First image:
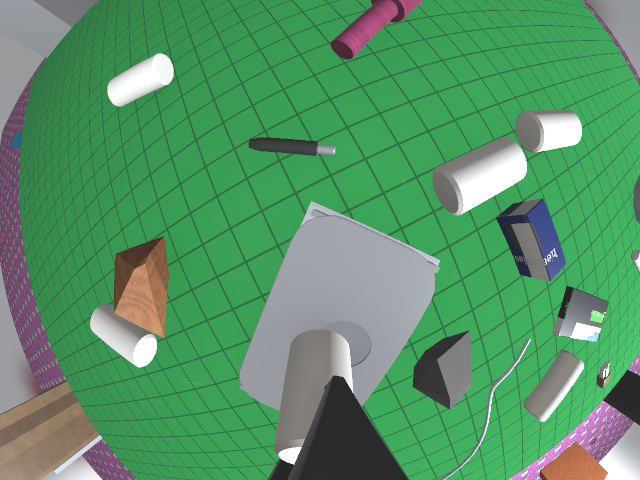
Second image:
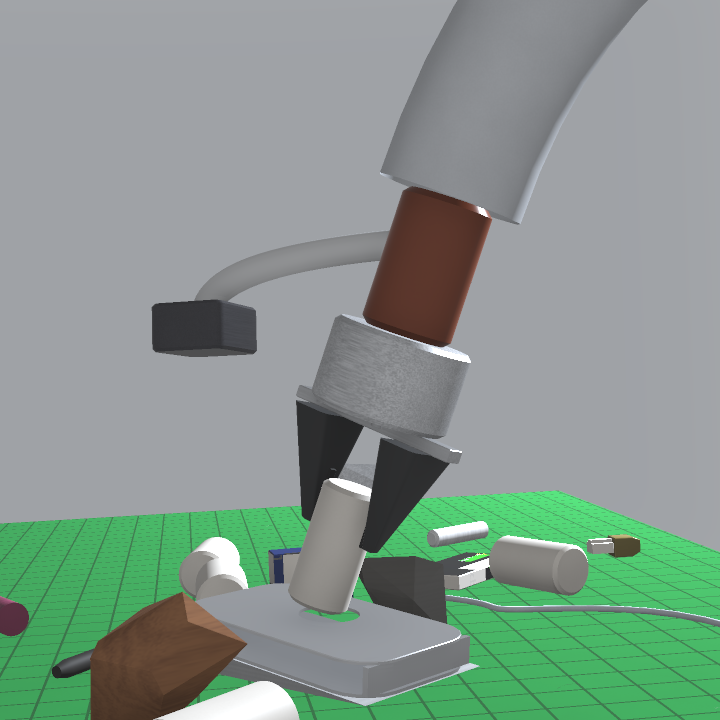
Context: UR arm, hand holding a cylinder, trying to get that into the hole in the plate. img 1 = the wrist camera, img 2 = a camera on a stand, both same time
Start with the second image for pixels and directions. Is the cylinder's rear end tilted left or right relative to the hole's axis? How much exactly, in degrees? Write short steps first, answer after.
Leading end at (316, 603)
50 mm back along its center line: (349, 503)
If it were straight, that would be at (319, 497)
The difference has a component of 30.3 px right
At about 2.16 px/mm, that's 30.3 / 2.16 = 14.0 mm
Its rear end leans asin(14.0 / 50) = 16° that way, so its leading end points left
Final answer: right, 16°
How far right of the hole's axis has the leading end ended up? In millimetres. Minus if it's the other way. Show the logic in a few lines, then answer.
Leading end at (316, 603), hole at (329, 613)
Gap along the axis ≈ 7.5 mm
Pushed straight in, it lands at (315, 619)
Its miss has a component of 13.1 px left
Scale that way ≈ 2.12 px/mm
Offset = 13.1 / 2.12 = 6.2 mm
Final answer: -6.2
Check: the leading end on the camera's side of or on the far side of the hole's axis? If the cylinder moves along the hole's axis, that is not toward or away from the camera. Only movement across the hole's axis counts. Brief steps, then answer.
The second image: leading end at (316, 603), hole at (329, 613)
The first image: leading end at (319, 347), hole at (343, 345)
Let g be the gap along the axis, d the offset away from the second image's camera, and s the offset to the right in the second image
s ≈ -6.2 mm
In the second image it looks 4.5 mm out along the axis: 0.96 g + 0.27 d = 4.5
In the first image it looks -11.4 mm across the axis (right is positive): 0.93 d + 0.38 s = -11.4
Solving: g = 7.4 mm, d = -9.7 mm
Final answer: camera's side
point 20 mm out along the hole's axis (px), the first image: (341, 367)
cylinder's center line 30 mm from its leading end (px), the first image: (317, 397)
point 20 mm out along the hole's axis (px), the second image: (330, 572)
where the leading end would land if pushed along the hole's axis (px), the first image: (321, 340)
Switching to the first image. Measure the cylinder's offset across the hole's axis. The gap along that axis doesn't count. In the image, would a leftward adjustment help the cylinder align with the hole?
No
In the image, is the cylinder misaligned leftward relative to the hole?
Yes
